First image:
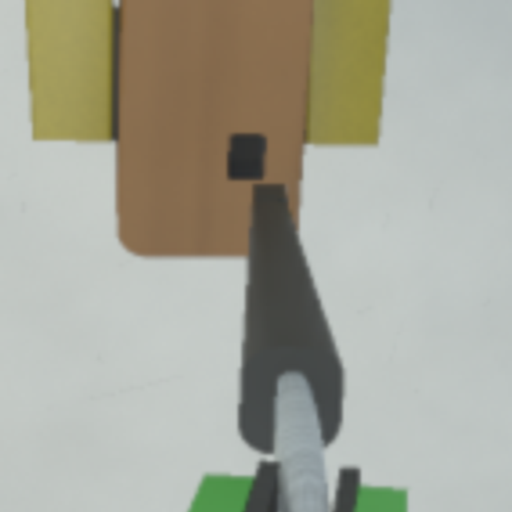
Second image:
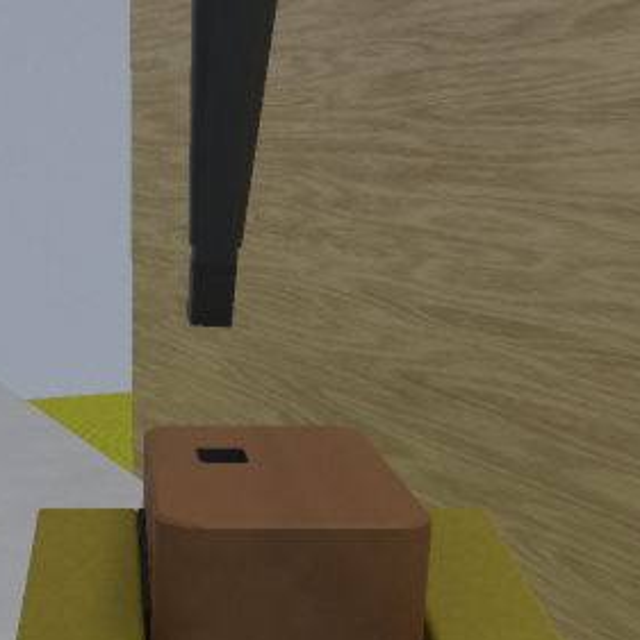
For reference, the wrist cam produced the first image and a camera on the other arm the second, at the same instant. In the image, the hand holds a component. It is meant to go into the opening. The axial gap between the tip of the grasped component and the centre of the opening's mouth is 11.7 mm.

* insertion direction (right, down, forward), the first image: [-0.22, -0.37, 0.90]
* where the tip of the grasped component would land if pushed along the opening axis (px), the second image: (204, 452)
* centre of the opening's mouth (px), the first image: (246, 157)
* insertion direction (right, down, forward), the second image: [0.00, 0.95, 0.30]
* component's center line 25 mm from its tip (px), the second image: (232, 20)
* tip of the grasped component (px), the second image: (208, 322)
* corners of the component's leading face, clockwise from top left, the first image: (252, 182), (285, 183), (283, 225), (250, 225)
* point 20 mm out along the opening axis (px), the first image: (262, 224)
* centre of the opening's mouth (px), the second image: (221, 455)
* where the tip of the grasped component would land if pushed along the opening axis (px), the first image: (258, 166)
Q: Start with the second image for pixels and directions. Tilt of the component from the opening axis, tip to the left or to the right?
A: left
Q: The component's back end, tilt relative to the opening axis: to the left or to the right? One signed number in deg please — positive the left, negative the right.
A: -3
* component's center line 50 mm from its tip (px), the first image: (295, 432)
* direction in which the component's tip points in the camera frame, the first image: [-0.17, -0.37, 0.92]
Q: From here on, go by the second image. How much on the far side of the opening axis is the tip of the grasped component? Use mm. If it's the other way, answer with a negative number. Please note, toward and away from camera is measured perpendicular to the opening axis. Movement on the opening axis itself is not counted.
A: 1.0
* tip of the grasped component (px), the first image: (268, 204)
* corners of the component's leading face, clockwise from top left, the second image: (185, 317), (226, 319), (232, 328), (189, 325)
